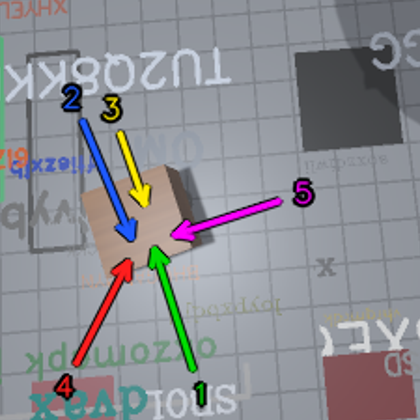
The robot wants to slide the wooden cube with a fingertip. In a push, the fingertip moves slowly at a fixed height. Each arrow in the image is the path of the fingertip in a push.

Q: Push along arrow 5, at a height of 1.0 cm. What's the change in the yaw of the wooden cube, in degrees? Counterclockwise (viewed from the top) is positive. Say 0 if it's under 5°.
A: -18
